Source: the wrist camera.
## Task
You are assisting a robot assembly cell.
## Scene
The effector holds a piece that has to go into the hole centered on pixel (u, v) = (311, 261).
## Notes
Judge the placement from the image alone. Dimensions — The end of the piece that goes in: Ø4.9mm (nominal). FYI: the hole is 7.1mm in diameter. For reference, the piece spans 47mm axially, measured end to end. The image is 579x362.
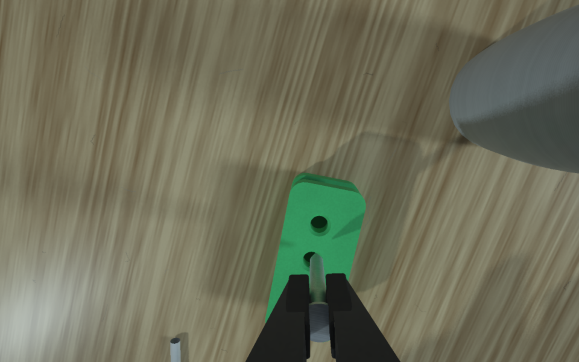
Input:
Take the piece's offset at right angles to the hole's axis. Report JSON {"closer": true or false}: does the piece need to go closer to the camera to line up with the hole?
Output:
{"closer": false}
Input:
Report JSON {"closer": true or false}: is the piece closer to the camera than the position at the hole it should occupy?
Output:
{"closer": true}
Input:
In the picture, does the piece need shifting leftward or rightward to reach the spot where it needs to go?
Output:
It needs shifting leftward.
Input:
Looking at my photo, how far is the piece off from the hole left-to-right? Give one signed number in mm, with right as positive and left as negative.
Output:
+1.9 mm
